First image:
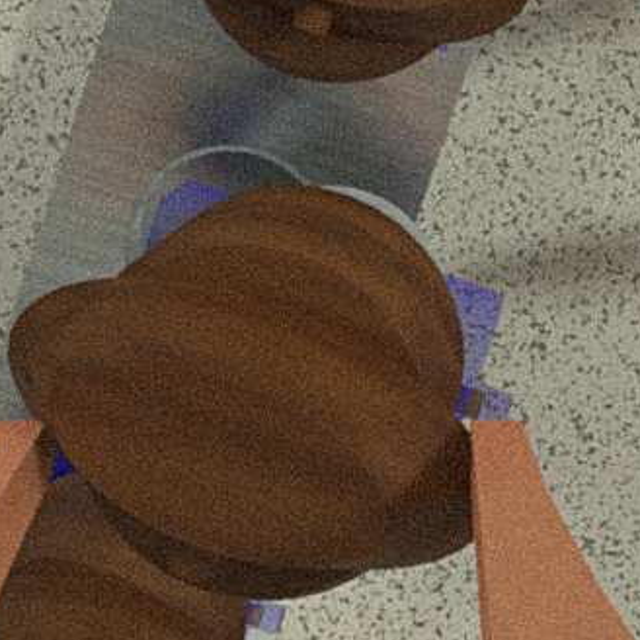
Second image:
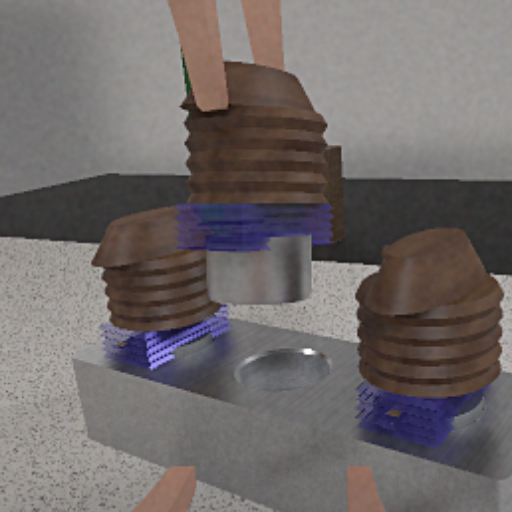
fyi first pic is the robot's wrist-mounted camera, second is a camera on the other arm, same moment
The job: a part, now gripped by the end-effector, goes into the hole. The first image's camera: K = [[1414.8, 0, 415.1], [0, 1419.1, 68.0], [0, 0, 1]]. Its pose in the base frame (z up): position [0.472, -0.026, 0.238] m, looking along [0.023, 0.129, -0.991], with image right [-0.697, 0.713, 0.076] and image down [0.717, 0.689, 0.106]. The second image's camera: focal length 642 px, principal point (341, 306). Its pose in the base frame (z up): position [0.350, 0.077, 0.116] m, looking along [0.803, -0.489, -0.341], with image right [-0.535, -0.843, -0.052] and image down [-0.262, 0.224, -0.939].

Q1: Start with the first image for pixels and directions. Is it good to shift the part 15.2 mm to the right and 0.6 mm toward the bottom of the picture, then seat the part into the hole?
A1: No. That move goes the wrong way. Swing the part's tail end 11 degrees to the right, pivoting on its leading end. Move the part 15.2 mm to the left and 0.6 mm toward the bottom of the picture. Then push it straight in.
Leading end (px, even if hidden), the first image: (335, 293)
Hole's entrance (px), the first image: (228, 248)
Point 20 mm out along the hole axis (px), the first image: (220, 283)
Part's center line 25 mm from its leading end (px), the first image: (296, 351)
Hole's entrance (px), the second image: (283, 368)
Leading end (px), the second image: (260, 297)
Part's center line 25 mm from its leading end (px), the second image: (258, 204)
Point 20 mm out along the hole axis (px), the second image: (278, 307)
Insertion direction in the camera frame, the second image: [0.05, 0.94, 0.34]
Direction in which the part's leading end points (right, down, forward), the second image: [0.00, 0.99, 0.16]
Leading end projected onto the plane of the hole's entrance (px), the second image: (269, 391)
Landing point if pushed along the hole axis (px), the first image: (331, 242)
